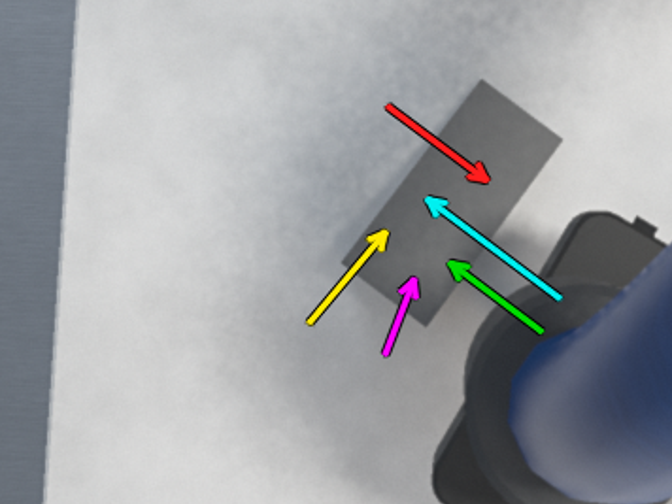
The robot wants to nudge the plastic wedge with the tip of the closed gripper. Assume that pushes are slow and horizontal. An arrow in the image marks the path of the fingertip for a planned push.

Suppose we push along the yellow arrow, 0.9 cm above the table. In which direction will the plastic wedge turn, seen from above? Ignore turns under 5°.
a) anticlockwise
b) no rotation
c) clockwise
c
